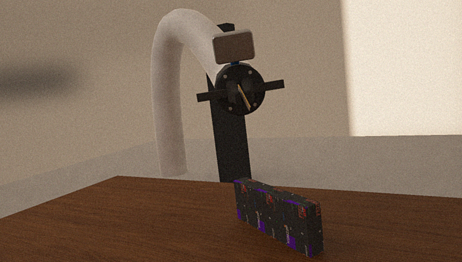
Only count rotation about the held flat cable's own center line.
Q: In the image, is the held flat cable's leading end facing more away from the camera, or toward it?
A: Toward
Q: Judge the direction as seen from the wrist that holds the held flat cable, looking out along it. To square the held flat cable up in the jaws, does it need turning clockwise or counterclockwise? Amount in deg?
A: 18.8° counterclockwise
